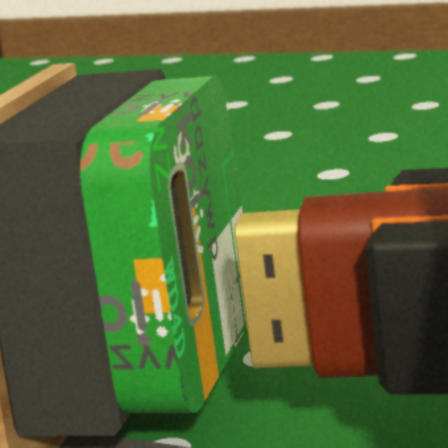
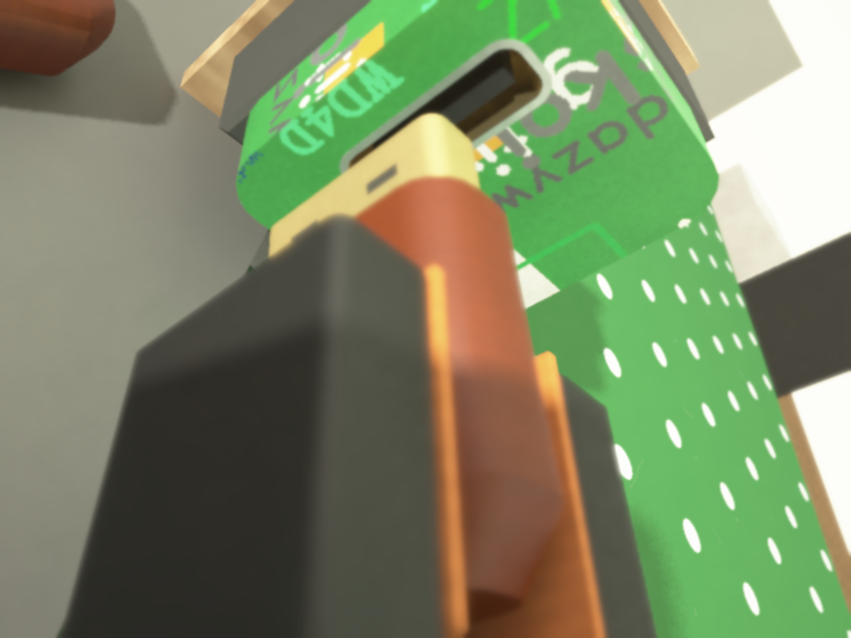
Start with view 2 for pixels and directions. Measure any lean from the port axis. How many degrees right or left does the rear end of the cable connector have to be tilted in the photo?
2° left.
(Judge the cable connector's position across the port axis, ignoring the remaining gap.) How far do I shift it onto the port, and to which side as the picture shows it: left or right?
8.4 mm to the right
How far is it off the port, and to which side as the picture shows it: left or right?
8.4 mm to the left
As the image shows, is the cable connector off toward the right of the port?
No
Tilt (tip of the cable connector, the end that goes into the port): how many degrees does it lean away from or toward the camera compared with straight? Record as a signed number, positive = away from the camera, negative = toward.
-3°
